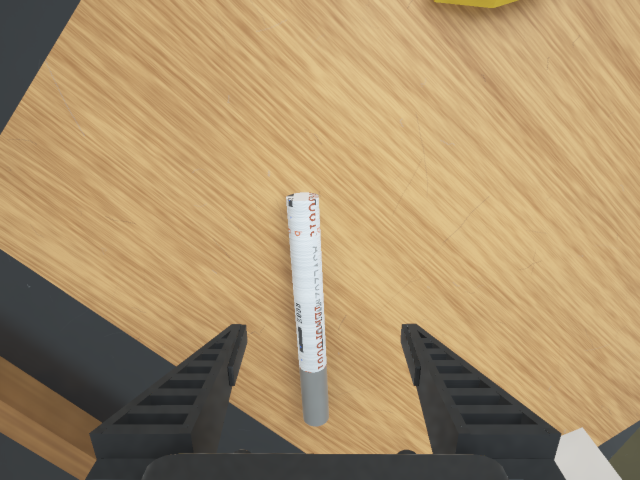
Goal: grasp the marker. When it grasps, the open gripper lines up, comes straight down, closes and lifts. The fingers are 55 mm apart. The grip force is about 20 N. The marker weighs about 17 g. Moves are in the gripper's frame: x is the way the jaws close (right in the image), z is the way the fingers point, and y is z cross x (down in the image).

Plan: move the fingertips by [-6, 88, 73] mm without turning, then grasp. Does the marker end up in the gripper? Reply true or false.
true
